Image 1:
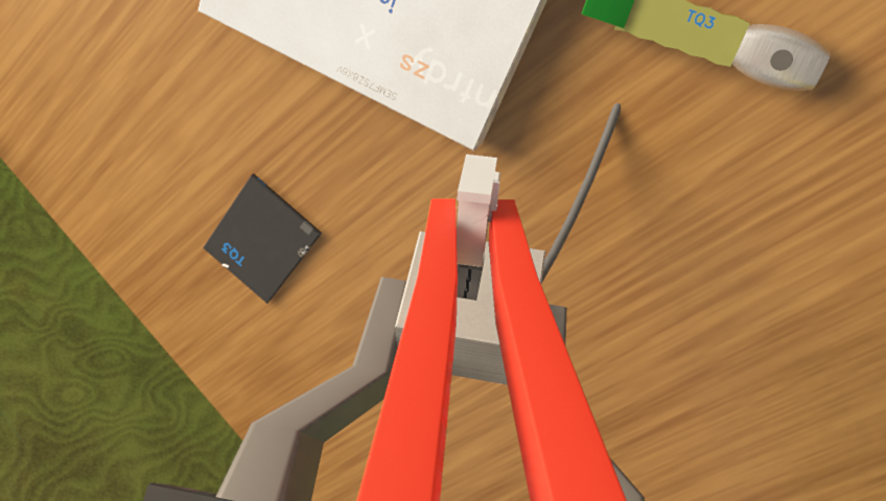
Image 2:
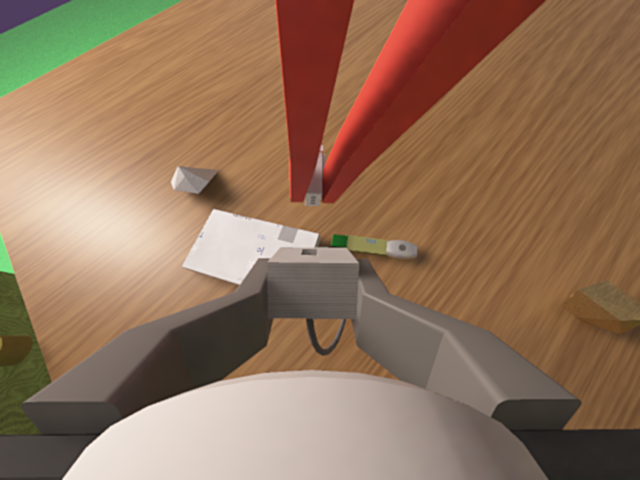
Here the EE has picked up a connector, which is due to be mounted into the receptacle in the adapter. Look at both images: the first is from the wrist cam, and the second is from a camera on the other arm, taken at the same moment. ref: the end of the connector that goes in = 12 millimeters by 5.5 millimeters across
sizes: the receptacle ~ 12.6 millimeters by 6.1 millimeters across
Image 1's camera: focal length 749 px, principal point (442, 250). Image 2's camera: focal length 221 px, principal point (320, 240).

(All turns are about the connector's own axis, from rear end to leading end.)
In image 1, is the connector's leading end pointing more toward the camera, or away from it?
Away
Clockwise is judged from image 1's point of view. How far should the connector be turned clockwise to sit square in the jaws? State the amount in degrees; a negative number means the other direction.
-8
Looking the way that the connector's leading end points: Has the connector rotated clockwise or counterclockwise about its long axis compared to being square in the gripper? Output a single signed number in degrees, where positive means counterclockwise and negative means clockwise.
-8
